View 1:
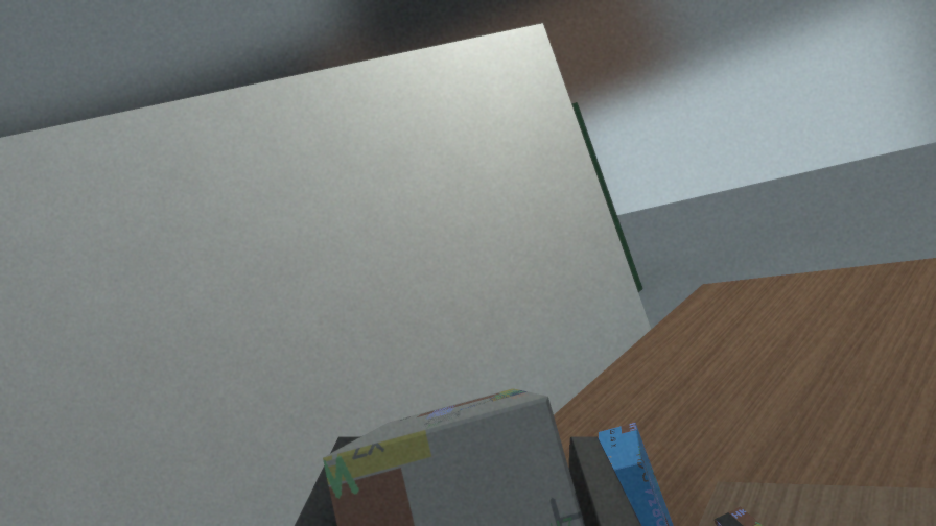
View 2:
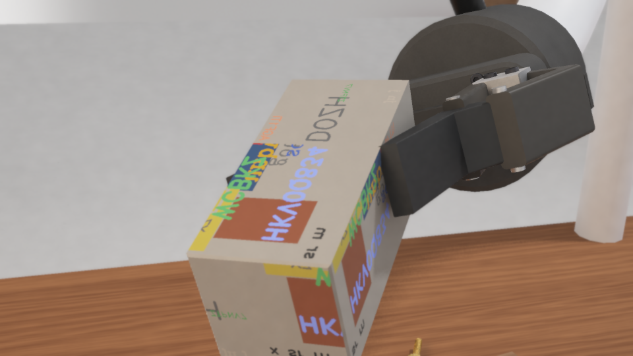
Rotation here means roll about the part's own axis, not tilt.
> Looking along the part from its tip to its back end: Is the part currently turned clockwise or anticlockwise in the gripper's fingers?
clockwise
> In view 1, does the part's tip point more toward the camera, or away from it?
away
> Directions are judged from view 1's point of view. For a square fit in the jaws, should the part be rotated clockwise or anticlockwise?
clockwise
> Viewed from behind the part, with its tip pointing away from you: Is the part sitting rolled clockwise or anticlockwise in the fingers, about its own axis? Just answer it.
anticlockwise
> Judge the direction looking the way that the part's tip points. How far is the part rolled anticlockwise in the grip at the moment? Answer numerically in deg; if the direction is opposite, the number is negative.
15
